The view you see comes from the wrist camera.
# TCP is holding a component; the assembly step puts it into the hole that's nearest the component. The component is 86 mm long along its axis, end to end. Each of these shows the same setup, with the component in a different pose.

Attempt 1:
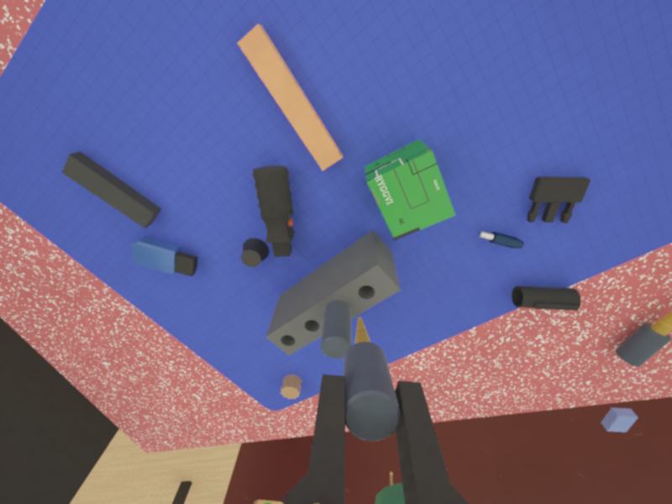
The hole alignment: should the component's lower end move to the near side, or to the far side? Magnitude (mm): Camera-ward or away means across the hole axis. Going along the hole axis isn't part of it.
1.2 mm to the far side
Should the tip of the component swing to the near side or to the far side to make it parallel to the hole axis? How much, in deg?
19° to the near side
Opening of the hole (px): (366, 292)
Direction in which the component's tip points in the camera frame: [0.06, -0.17, 0.98]

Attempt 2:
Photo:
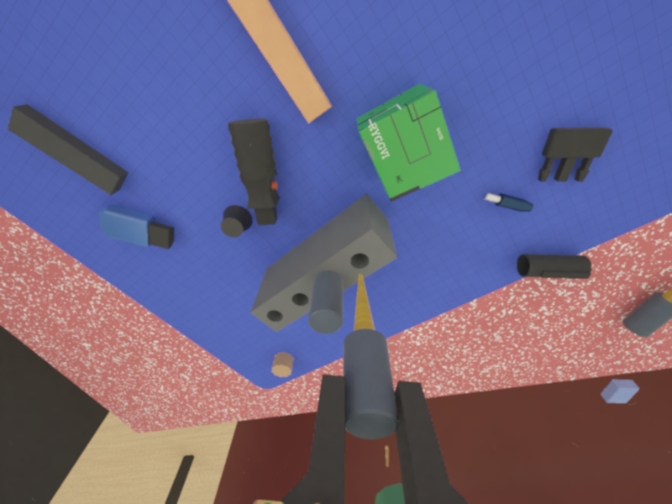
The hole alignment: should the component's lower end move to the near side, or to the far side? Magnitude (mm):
0.0 mm
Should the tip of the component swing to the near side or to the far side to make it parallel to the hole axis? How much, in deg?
0°
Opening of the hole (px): (359, 261)
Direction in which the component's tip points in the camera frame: [0.05, -0.55, 0.84]

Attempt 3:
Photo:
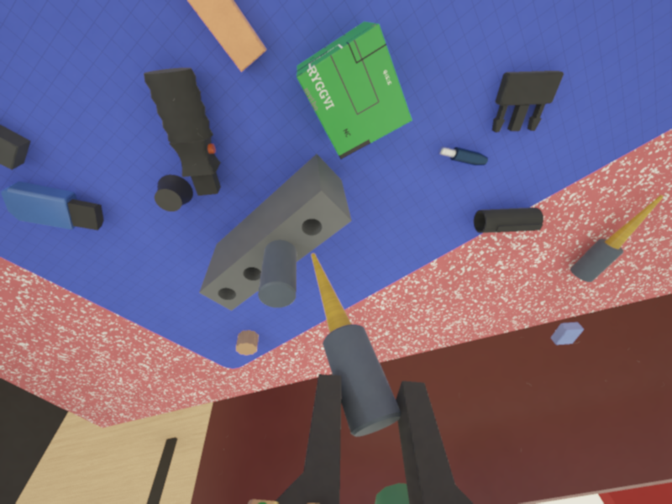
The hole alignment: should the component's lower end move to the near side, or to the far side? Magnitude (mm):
4.9 mm to the near side
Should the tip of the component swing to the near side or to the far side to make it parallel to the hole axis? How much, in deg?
10° to the far side
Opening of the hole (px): (311, 227)
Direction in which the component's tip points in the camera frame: [-0.30, -0.71, 0.63]
